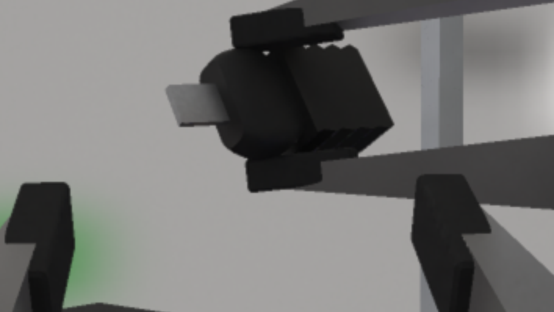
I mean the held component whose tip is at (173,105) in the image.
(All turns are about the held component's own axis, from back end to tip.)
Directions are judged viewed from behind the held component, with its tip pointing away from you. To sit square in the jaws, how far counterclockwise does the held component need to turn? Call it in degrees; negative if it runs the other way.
24
